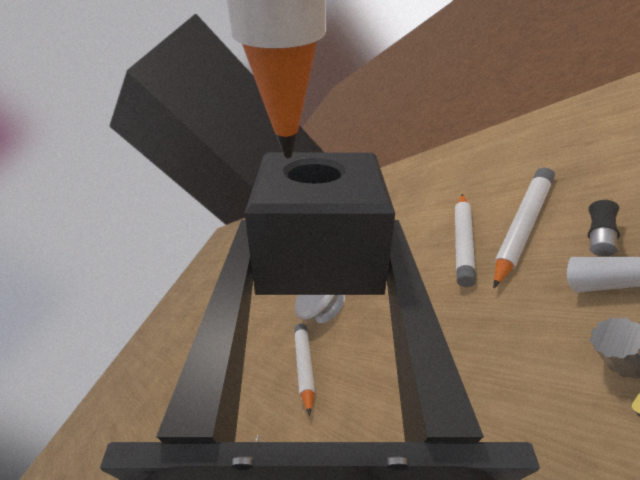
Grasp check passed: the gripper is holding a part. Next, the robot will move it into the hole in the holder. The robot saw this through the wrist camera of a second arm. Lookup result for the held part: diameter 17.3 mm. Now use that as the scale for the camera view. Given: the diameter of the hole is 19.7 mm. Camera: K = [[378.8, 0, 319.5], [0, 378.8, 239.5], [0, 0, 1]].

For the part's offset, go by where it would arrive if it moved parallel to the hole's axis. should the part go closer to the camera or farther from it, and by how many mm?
farther from the camera, 45.2 mm
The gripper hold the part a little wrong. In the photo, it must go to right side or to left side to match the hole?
Right side
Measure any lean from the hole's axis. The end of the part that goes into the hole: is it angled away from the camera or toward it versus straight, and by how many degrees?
Away from the camera, 11°
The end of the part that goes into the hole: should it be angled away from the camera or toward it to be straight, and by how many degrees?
Toward the camera, 11°
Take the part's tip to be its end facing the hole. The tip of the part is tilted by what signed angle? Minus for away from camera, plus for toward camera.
-11°
